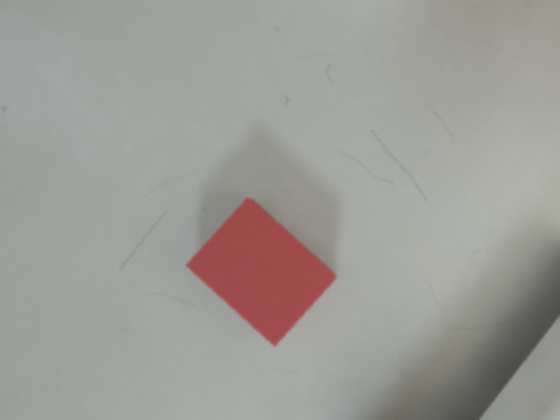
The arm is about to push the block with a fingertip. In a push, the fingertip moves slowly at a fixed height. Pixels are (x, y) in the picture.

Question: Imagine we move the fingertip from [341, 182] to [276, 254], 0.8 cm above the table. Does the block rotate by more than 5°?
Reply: No
